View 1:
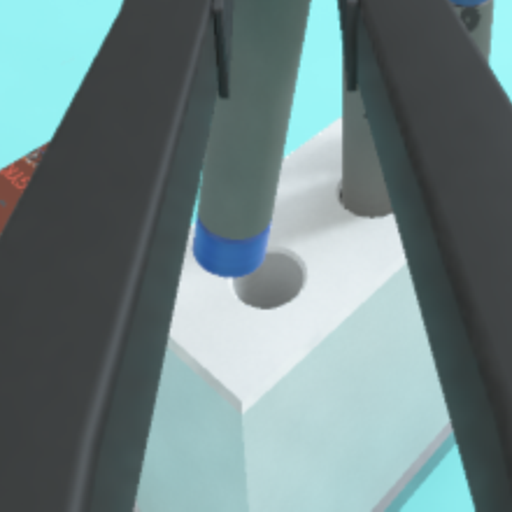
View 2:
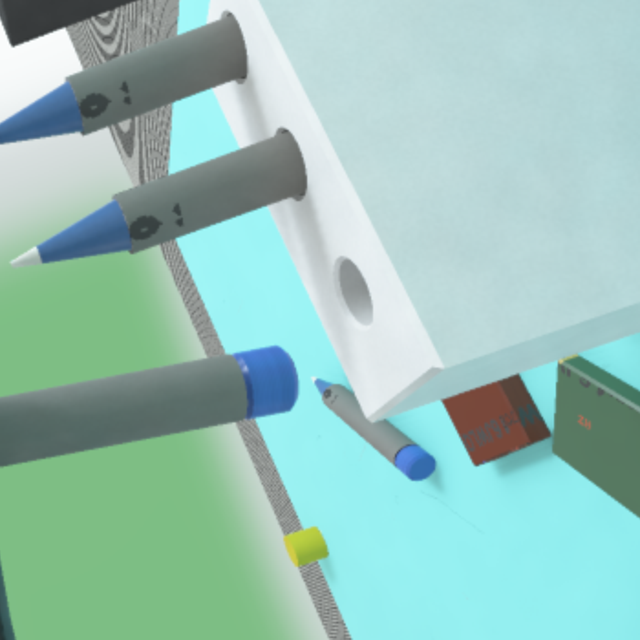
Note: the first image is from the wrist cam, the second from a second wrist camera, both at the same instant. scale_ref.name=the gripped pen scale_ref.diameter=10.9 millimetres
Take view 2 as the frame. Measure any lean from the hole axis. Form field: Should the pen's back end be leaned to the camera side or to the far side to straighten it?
The back end should be leaned 5° to the far side.

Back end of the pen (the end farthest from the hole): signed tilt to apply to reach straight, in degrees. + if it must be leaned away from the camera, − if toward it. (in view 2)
5°

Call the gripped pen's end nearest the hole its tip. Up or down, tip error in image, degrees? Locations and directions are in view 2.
Down 8°

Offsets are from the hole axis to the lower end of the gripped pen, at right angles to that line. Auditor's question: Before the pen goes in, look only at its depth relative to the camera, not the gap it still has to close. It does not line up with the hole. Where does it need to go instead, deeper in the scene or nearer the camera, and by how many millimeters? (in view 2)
Deeper in the scene, 6 mm

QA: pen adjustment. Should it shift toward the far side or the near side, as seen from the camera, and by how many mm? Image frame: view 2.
Far side, 6 mm

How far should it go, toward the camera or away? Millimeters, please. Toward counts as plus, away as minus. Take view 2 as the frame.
-6 mm

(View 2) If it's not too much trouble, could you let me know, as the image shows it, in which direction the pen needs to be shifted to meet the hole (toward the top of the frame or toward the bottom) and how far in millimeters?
Toward the top of the frame, 9 mm
